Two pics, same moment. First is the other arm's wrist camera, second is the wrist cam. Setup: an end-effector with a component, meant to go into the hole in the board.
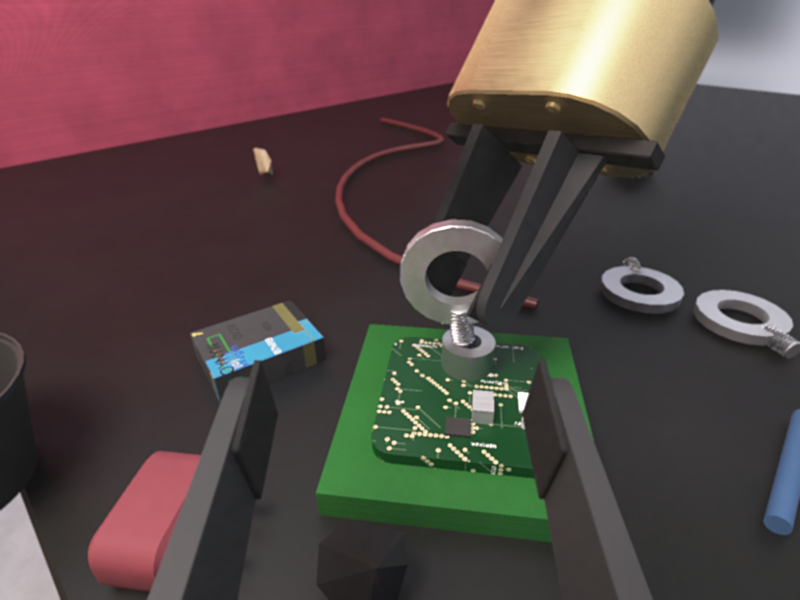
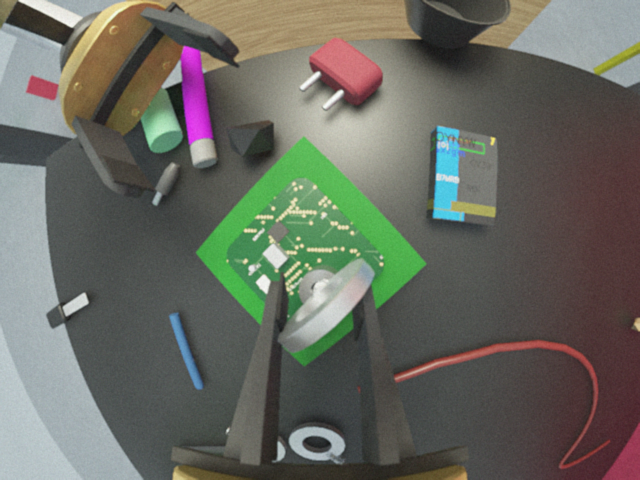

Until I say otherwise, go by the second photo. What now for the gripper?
Tilt the component's back end 3° left and 7° farther from the camera, pivoting on its leading end. Shift the component 1.3 mm left and 2.0 mm farther from the camera. Then guide it straight in.

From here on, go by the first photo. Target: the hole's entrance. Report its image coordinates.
(468, 340)

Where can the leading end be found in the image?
(463, 338)

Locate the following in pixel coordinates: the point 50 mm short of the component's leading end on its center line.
(451, 229)

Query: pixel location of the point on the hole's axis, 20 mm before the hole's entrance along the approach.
(472, 300)

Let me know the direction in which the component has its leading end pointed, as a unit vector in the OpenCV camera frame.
[0.15, 0.84, 0.52]

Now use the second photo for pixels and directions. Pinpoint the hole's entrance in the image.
(320, 291)

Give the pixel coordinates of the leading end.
(324, 289)

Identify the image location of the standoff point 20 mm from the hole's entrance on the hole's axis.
(315, 305)

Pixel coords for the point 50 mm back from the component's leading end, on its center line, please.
(324, 319)

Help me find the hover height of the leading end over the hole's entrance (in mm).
0.7 mm

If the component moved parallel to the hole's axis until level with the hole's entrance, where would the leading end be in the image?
(324, 288)

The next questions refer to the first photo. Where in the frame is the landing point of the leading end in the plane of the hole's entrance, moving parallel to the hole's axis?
(463, 340)

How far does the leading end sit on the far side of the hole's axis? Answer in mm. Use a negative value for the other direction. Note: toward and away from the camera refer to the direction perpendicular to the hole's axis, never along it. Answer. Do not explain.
0.2

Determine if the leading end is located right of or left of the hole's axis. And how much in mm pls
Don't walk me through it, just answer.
left, 2.4 mm

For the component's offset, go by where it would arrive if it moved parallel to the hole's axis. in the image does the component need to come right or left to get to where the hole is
right
